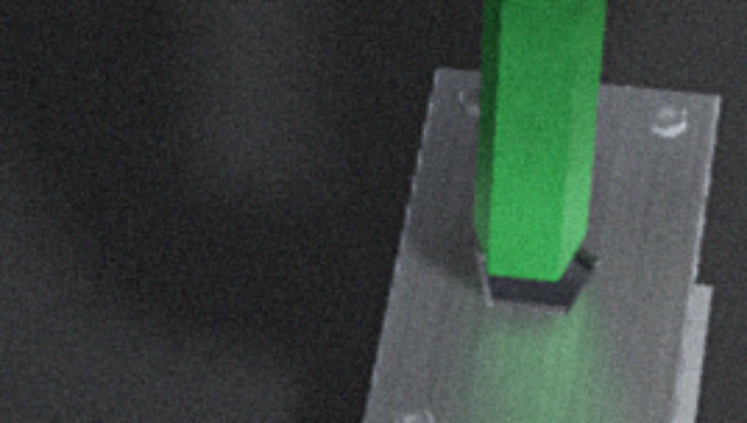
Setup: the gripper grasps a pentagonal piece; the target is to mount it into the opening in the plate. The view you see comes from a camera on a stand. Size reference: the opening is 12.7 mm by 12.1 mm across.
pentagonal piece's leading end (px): (527, 243)
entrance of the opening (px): (534, 269)
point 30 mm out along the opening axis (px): (538, 74)
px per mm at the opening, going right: 9.1
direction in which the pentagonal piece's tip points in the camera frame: [-0.04, 0.57, 0.82]
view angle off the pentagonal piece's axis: 42 degrees
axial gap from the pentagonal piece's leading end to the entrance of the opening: 0.39 cm
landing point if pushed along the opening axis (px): (527, 267)
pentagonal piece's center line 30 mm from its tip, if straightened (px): (530, 45)
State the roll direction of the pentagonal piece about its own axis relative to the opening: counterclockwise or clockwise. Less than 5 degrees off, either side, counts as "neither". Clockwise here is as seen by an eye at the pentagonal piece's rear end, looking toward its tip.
neither
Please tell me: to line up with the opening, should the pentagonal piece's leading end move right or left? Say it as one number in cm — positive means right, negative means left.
0.08
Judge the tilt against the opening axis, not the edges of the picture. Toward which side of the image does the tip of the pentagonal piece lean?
Left
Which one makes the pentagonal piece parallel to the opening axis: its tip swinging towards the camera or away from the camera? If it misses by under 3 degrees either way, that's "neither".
neither
